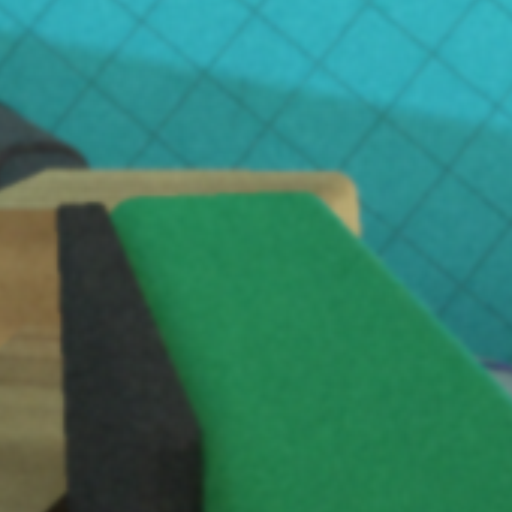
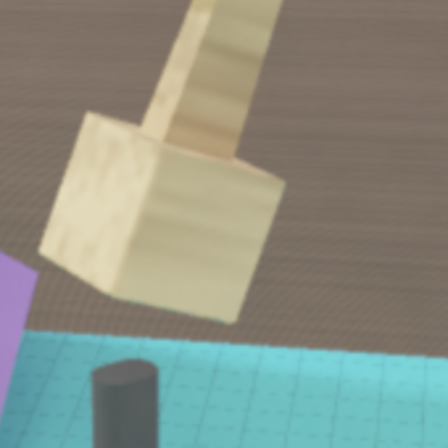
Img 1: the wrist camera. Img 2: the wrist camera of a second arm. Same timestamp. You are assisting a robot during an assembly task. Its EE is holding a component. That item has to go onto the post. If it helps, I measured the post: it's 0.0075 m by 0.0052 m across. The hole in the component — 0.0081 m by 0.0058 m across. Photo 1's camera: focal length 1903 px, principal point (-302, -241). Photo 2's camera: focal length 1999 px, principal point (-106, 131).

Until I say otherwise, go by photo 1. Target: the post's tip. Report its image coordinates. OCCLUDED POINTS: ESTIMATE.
(179, 292)
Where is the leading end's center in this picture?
(199, 310)
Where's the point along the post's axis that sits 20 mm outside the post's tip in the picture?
(269, 364)
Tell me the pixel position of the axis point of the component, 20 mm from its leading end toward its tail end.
(108, 394)
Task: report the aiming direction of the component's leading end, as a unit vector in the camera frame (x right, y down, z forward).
[0.44, 0.07, 0.90]
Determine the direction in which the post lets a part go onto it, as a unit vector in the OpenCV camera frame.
[0.03, 0.10, 0.99]
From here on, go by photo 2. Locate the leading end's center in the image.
(135, 288)
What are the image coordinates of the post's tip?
(124, 371)
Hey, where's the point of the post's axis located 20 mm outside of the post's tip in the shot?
(122, 197)
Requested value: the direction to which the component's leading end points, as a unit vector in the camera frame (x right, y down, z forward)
[-0.32, 0.94, 0.12]
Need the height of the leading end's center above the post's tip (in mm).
9.8
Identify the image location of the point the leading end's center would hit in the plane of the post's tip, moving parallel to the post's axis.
(136, 371)
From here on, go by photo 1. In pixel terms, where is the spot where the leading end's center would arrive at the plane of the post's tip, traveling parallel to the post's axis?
(161, 279)
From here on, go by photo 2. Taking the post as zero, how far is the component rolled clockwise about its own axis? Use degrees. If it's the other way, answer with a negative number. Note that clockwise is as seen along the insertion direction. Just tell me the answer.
0
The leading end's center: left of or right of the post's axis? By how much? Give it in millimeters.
1.3 mm right
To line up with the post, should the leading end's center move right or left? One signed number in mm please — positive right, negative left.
-1.3
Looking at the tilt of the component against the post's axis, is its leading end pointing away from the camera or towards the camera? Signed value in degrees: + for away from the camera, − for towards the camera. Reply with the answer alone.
-14
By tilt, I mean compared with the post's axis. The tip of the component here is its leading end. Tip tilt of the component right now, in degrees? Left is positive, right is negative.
+20°
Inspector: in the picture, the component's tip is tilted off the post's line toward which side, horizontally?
Left
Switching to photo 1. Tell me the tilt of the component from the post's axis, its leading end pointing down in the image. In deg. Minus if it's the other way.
-1
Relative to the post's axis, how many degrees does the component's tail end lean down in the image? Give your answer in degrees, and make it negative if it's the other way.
1
